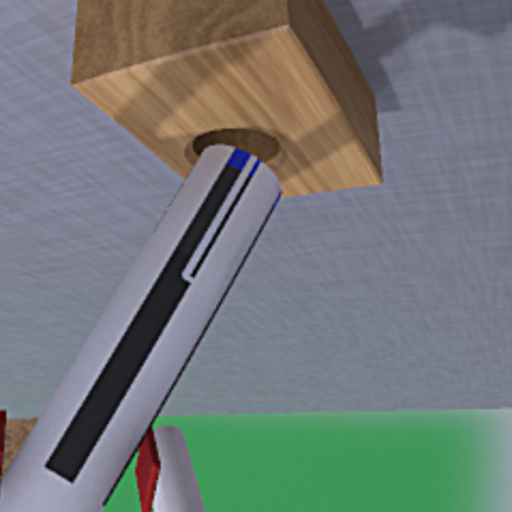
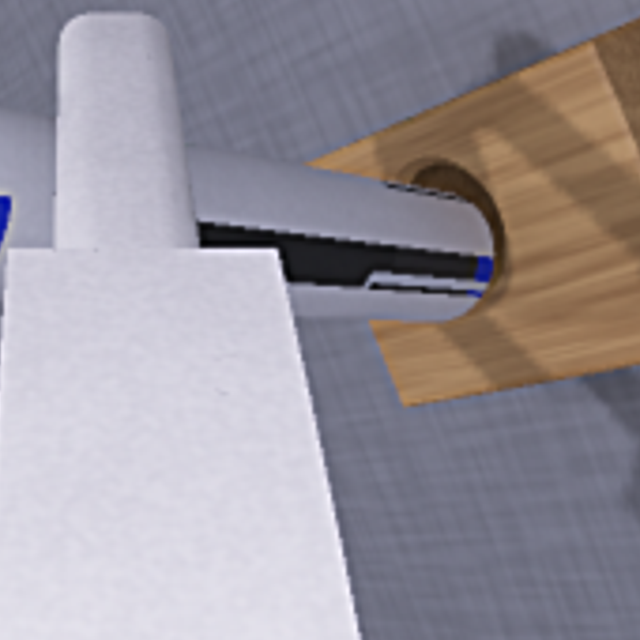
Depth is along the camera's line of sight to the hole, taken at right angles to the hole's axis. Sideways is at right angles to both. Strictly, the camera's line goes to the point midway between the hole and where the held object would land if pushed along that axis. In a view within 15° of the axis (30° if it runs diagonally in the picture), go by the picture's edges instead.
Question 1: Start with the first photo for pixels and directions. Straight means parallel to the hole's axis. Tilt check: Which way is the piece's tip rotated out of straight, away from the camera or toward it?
The tip is rotated 8° away from the camera.

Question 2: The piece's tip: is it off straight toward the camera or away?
Away, by 8°.

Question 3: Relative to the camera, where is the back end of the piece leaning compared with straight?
Toward the camera

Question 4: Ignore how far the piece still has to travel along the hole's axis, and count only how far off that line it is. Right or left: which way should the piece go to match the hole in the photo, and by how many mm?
Left, 1.0 mm

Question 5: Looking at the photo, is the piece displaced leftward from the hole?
No

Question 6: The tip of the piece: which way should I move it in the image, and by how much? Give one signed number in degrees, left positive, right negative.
25°

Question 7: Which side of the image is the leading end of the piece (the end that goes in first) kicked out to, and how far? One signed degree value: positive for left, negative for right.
-25°

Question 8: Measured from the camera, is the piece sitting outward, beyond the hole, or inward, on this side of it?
Inward

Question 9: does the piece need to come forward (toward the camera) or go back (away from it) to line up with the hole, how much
back, 4.7 mm

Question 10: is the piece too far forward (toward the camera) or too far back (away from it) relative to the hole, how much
too far forward, 4.7 mm
